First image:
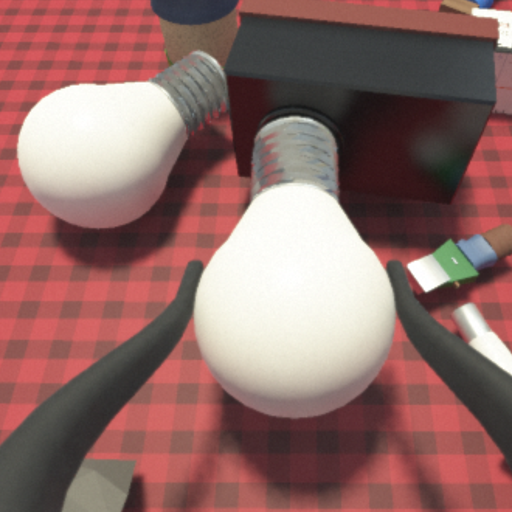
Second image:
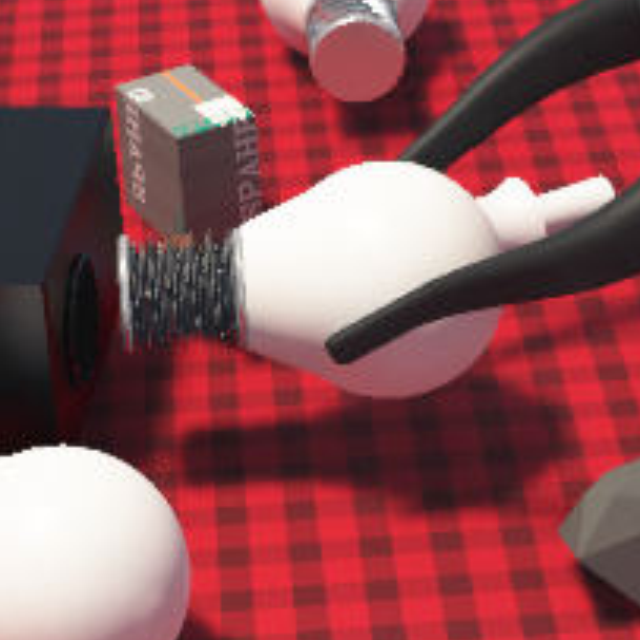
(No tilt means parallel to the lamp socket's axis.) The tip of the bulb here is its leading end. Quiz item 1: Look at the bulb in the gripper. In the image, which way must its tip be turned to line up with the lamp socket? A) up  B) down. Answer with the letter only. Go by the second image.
A

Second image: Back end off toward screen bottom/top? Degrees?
Toward screen top, 4°

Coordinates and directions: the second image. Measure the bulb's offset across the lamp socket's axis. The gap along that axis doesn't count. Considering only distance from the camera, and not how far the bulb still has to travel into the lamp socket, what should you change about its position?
Move it farther from the camera

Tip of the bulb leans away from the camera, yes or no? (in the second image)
No

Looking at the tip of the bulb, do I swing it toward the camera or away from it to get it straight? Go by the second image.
Away

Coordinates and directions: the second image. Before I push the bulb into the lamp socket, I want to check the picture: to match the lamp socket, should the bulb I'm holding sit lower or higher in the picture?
lower

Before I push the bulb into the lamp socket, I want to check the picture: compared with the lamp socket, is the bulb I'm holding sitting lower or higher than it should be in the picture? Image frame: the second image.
higher
